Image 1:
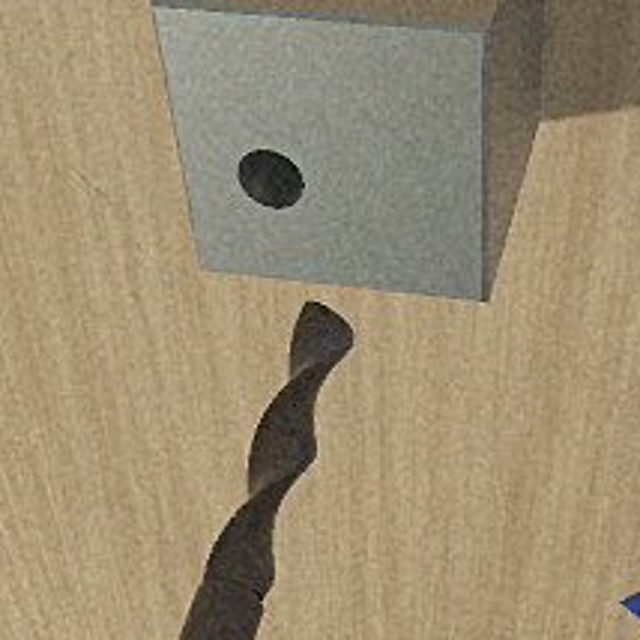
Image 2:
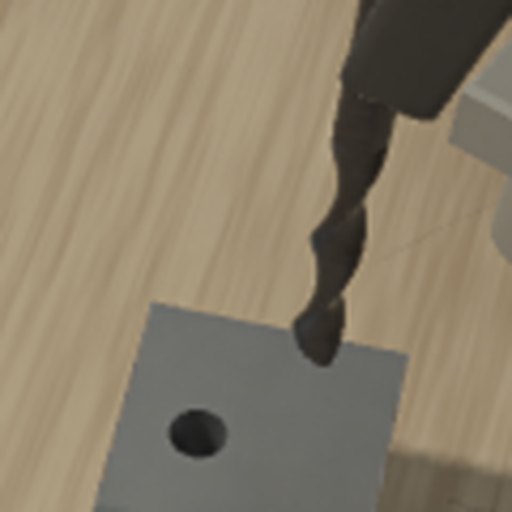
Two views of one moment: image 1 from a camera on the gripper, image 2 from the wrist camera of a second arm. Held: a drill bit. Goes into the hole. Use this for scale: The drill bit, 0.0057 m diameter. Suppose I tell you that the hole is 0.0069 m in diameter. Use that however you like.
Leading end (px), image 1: x=329, y=320
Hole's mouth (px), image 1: x=270, y=179
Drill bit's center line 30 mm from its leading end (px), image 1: x=241, y=569
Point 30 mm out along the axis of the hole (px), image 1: x=181, y=392
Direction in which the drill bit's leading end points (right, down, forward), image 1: [0.22, -0.81, 0.54]
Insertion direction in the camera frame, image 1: [0.23, -0.82, 0.53]
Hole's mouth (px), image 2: x=198, y=433
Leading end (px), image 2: x=312, y=349
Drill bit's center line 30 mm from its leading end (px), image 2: x=356, y=157
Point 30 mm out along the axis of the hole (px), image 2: x=222, y=268
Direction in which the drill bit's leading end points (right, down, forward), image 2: [0.01, 0.50, 0.87]
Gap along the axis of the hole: 19 mm
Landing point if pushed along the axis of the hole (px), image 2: x=291, y=450
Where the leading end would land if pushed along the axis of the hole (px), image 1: x=377, y=186
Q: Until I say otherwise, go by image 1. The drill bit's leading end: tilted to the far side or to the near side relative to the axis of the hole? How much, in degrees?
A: Far side, 1.0°
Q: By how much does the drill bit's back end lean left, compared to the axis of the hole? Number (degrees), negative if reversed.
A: -0.1
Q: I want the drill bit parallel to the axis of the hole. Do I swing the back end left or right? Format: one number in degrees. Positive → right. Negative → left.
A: -0.1
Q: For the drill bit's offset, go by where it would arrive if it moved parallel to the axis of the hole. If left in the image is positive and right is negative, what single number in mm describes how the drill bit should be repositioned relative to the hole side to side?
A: +10 mm
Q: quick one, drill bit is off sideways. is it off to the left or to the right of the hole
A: to the right
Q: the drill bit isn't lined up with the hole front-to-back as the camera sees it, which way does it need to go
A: back, away from the camera
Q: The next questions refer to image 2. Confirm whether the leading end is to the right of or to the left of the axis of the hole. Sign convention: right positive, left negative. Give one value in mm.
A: 11
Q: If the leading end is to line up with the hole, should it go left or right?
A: Left
